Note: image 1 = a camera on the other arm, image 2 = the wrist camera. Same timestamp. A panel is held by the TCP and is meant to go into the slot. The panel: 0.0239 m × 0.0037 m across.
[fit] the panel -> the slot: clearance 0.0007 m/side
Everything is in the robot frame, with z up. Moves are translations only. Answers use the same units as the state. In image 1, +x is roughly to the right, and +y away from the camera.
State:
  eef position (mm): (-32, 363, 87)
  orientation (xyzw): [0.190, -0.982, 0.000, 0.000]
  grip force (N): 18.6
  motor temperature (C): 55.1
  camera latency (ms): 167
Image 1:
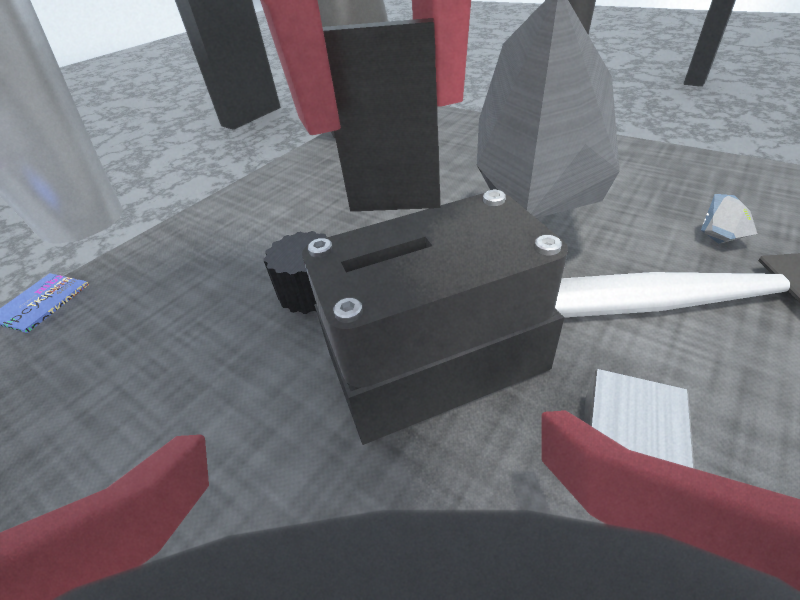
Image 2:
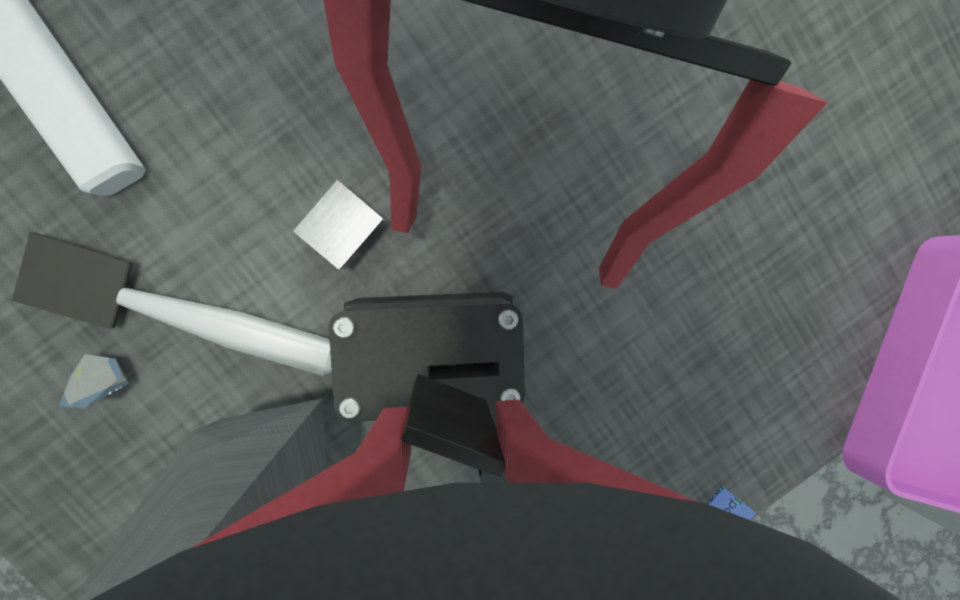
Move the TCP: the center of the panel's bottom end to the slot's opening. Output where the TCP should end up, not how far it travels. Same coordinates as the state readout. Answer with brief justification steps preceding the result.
Now at (-32, 363, 87)
Move by (-3, -5, -12)
x: -32 - 3 = -35
y: 363 - 5 = 358
z: 87 - 12 = 75
=> (-35, 358, 75)
